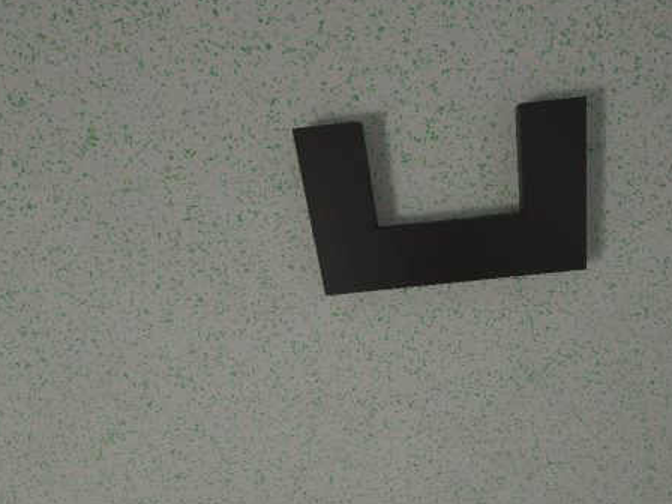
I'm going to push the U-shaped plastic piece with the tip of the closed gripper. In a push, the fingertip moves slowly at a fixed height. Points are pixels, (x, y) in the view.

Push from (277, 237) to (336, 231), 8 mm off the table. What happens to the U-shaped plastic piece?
It slides along with almost no turn.
